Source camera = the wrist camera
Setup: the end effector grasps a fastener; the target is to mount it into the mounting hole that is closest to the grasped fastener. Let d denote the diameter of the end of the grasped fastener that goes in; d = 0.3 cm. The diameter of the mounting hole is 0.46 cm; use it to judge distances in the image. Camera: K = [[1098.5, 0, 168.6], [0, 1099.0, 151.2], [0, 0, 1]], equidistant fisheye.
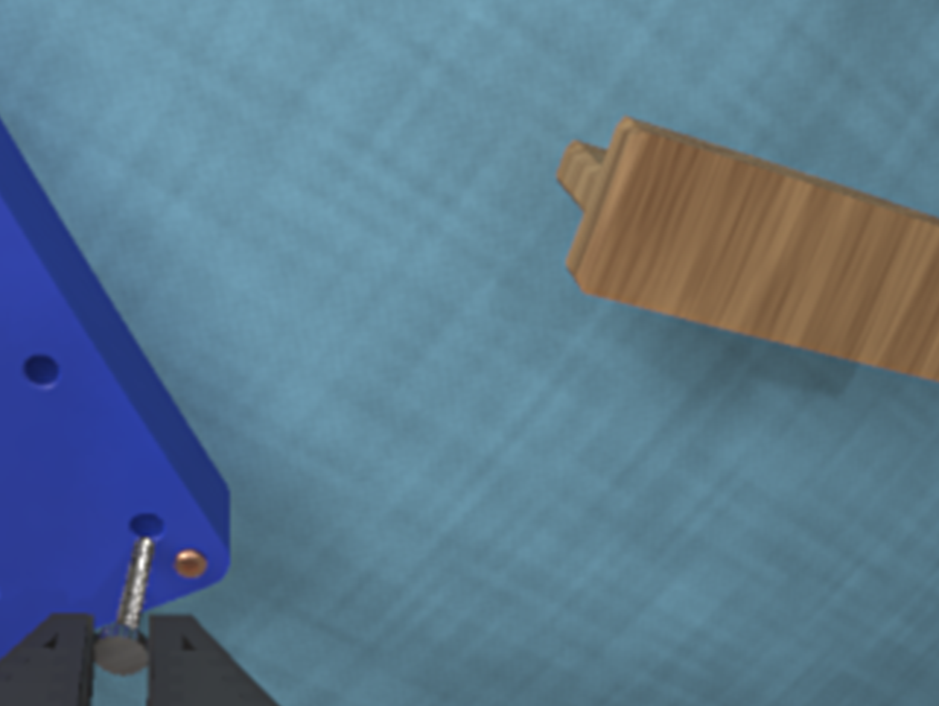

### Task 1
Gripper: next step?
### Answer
Swing the fastener's tail end 3° right, pivoting on its tip. Shift the fastener 2.8 mm towards the camera. Then push it straight in.
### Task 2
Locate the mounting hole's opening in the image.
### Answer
(147, 527)
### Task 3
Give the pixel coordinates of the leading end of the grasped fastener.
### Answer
(144, 544)
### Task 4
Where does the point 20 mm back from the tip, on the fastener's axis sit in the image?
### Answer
(123, 640)
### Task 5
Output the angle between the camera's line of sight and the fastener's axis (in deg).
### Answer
39°
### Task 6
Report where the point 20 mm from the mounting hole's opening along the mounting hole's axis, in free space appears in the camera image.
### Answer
(135, 621)
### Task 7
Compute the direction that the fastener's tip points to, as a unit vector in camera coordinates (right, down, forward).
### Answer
[0.11, -0.31, 0.94]
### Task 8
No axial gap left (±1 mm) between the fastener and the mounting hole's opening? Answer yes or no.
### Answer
Yes
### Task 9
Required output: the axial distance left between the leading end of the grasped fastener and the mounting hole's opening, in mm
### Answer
0.2 mm
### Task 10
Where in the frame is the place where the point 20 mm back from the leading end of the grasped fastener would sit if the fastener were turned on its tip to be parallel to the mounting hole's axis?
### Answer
(132, 638)
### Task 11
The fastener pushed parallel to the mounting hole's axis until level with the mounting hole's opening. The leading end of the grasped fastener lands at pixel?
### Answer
(145, 543)
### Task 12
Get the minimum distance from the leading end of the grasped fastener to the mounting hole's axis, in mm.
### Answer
2.8 mm
